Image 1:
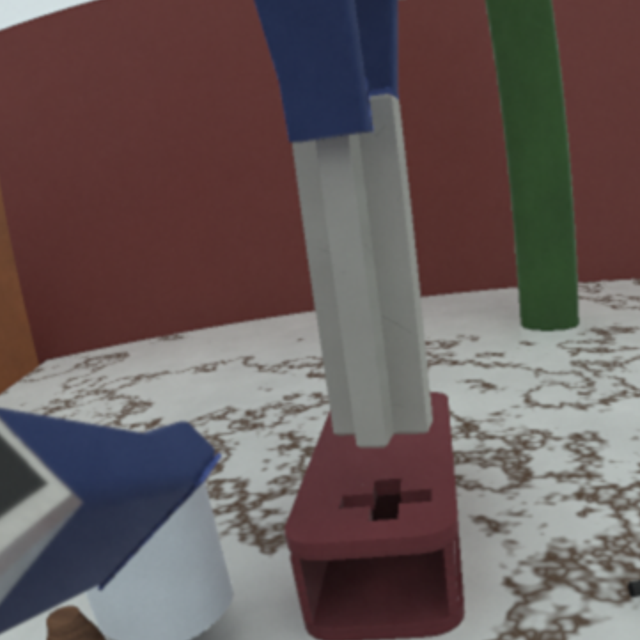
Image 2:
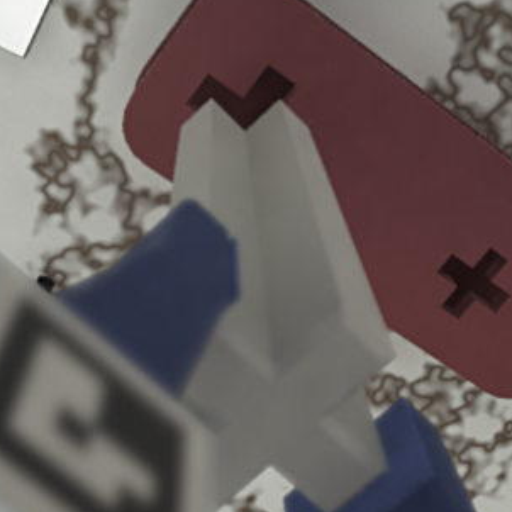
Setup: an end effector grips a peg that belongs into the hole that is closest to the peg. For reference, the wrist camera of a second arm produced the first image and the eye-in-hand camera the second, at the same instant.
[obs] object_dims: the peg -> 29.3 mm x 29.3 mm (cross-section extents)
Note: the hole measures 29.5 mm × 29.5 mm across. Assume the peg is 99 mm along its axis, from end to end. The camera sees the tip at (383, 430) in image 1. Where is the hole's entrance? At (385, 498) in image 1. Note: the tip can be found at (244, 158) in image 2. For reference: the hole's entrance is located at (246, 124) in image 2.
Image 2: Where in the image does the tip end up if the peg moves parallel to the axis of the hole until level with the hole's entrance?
(241, 130)
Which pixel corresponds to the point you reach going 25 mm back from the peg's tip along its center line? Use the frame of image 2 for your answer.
(248, 196)
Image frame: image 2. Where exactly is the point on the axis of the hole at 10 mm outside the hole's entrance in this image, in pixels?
(248, 135)
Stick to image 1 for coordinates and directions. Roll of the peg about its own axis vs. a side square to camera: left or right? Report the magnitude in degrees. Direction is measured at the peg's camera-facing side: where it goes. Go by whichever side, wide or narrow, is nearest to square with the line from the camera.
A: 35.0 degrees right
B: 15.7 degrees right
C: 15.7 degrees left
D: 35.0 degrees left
C
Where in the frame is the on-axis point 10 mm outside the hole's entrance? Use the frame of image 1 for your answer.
(382, 470)
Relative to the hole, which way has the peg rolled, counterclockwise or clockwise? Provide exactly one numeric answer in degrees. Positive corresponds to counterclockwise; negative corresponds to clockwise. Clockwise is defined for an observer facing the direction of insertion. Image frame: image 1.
-9.8
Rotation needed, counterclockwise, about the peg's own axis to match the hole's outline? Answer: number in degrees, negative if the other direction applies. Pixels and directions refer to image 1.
9.8
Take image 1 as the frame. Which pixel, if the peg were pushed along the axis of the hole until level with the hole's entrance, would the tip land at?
(392, 498)
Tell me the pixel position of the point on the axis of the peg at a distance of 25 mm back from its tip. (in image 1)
(374, 352)
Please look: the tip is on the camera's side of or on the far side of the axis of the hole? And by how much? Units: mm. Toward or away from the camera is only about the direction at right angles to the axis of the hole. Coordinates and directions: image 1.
0 mm
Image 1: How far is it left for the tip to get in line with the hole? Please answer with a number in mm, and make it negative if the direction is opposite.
2
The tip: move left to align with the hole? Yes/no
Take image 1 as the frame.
Yes
